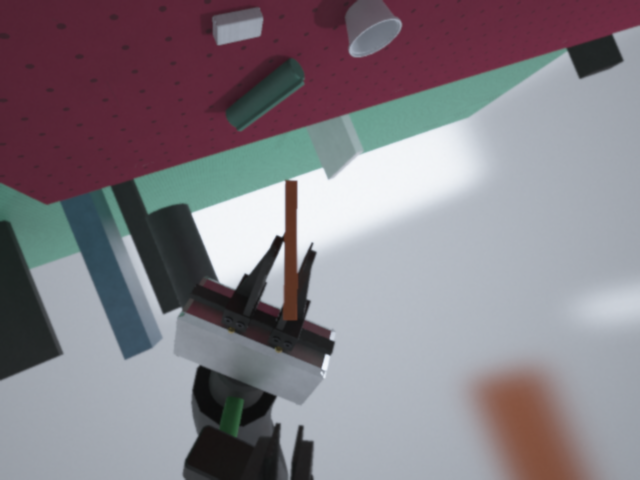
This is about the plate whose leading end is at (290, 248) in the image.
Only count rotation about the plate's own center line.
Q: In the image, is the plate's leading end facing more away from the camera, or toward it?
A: toward
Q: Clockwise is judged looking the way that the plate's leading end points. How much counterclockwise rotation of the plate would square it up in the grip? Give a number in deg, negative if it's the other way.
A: 23
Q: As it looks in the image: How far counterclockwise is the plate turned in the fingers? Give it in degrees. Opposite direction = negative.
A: 23
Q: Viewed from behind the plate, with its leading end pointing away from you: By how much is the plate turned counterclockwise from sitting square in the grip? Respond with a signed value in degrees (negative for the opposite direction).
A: -23
